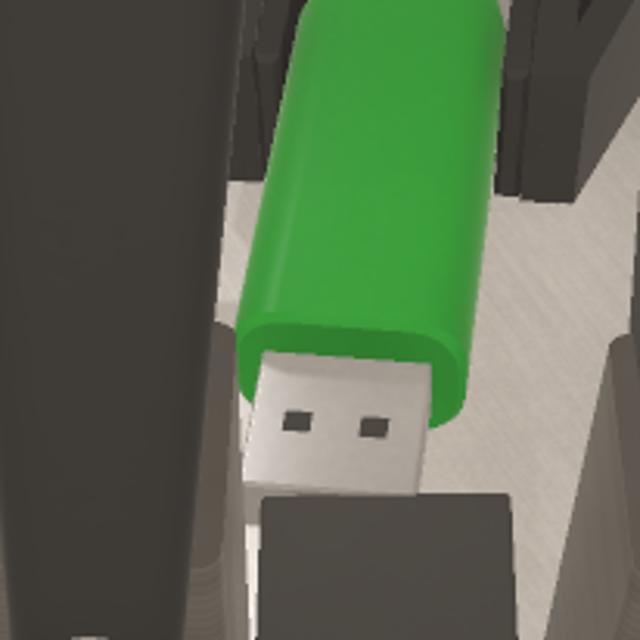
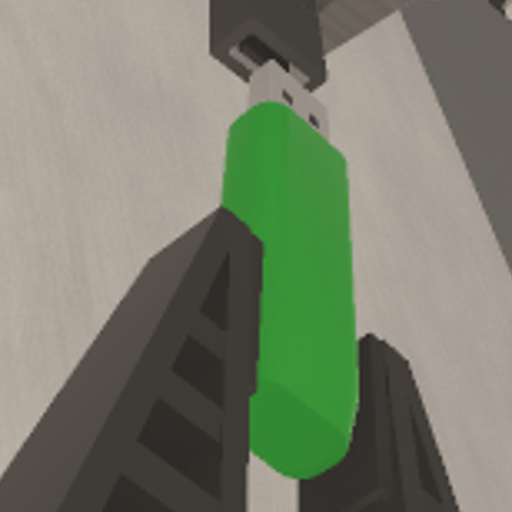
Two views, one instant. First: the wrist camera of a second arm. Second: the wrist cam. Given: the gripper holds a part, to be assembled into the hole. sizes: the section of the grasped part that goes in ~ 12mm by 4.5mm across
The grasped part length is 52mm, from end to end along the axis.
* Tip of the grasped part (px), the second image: (289, 92)

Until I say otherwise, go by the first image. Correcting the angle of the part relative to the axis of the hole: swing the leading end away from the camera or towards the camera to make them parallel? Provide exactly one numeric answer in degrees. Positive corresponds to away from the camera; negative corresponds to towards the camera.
0

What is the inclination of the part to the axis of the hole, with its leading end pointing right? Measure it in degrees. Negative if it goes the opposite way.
-7
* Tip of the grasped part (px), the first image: (326, 512)
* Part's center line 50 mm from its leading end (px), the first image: (406, 26)
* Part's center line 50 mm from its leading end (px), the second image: (281, 407)
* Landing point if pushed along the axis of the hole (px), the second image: (288, 81)
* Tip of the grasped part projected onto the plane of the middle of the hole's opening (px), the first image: (325, 540)
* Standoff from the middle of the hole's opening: 2.3 mm
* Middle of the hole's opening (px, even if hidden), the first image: (385, 539)
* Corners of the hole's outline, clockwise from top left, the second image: (227, 52), (251, 32), (310, 79), (286, 97)
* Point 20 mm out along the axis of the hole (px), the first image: (384, 317)
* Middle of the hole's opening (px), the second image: (269, 65)
